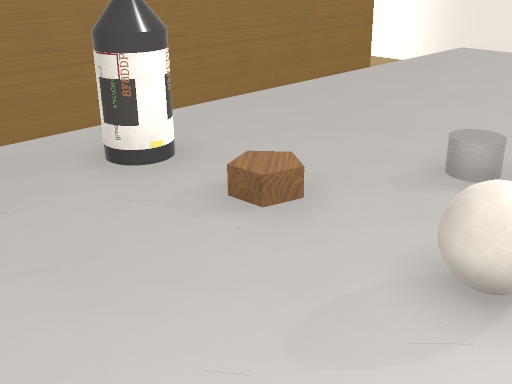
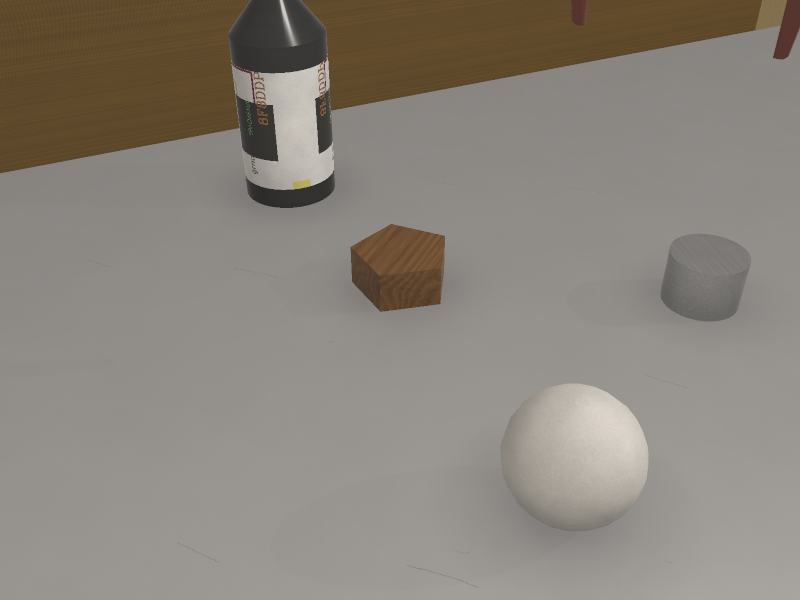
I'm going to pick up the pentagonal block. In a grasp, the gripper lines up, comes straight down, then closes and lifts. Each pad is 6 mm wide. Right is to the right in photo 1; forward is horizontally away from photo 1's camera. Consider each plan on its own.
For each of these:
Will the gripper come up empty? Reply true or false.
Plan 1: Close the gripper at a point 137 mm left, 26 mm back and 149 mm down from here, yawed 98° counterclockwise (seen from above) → false
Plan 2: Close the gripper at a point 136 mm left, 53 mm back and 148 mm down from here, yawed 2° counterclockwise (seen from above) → true
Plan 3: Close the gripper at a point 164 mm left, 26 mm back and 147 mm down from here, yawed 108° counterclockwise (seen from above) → true
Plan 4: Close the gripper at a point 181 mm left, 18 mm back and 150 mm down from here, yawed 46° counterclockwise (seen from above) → true
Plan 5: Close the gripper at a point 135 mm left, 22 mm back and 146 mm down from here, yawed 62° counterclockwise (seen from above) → false
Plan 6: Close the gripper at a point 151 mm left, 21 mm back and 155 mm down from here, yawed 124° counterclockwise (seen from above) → false
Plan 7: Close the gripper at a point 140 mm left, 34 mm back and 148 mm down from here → false
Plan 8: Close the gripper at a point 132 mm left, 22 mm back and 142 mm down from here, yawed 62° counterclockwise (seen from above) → false
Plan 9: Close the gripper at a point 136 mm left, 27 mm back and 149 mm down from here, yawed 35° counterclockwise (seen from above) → false
